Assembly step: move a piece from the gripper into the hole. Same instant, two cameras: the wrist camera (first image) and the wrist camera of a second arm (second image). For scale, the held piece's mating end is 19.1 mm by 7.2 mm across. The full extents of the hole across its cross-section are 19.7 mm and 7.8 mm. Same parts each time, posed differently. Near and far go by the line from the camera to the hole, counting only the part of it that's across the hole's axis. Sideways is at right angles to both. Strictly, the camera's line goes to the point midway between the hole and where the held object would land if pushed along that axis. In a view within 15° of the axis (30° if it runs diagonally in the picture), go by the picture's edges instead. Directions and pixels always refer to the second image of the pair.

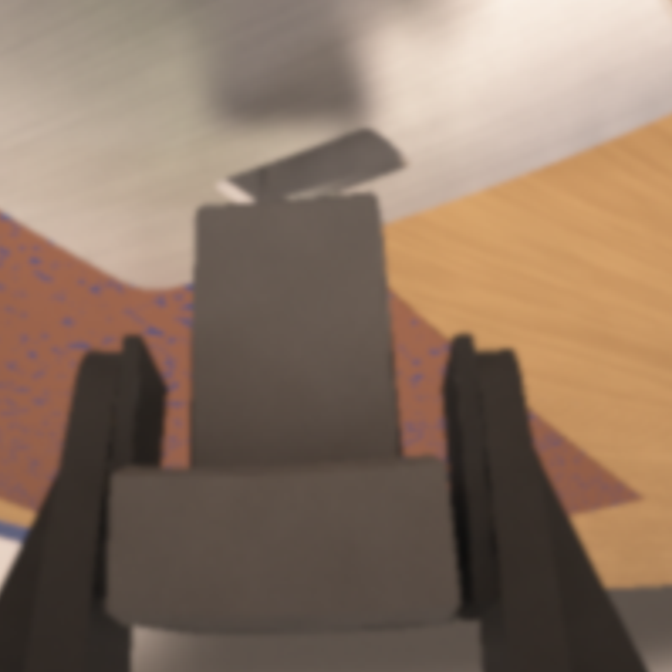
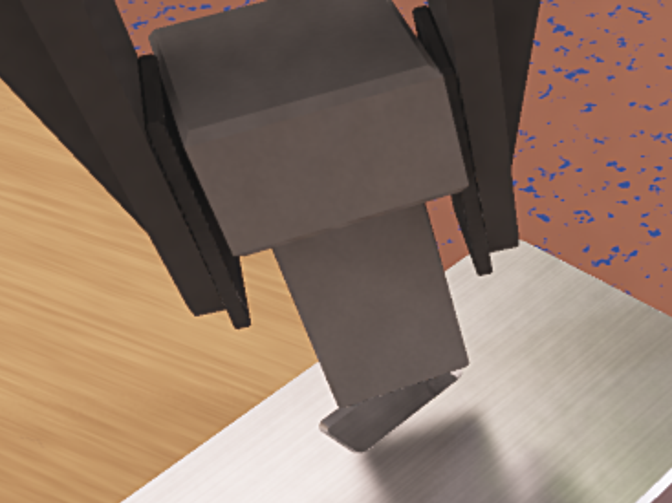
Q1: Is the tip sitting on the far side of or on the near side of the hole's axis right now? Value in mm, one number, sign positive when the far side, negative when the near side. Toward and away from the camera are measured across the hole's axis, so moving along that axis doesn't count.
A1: -3.2
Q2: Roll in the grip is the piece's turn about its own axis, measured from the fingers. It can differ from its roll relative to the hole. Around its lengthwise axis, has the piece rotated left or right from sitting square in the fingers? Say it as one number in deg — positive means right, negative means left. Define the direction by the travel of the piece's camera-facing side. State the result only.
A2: 6
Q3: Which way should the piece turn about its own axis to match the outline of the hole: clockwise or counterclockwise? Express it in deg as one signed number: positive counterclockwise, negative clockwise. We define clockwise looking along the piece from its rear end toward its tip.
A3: 27

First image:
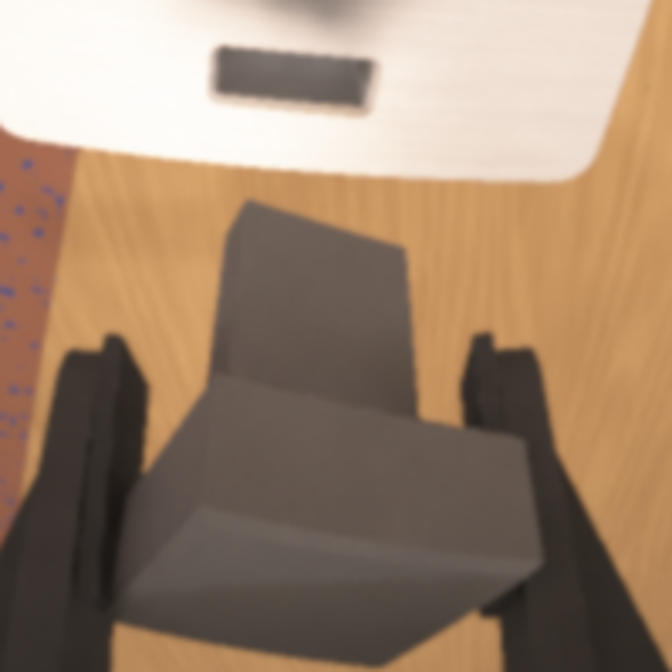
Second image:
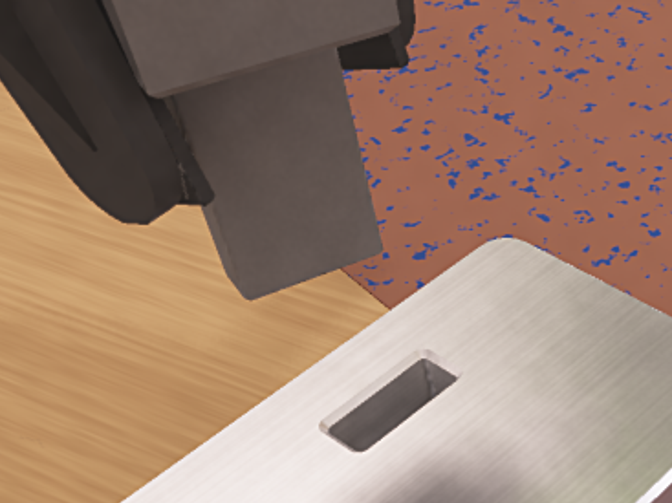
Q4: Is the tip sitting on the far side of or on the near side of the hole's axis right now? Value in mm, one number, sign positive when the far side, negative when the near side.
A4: 3.0
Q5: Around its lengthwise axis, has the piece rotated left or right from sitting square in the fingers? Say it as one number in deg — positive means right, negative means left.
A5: -25
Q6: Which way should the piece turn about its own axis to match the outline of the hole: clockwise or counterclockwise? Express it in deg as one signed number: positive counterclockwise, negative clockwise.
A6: 16
